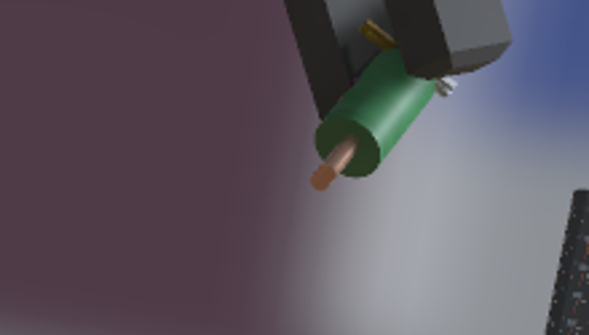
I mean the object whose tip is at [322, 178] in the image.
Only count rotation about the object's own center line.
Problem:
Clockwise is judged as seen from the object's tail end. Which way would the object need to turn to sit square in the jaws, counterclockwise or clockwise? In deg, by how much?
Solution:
counterclockwise, 18 degrees

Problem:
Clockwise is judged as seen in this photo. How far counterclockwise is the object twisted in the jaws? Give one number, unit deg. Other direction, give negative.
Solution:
18
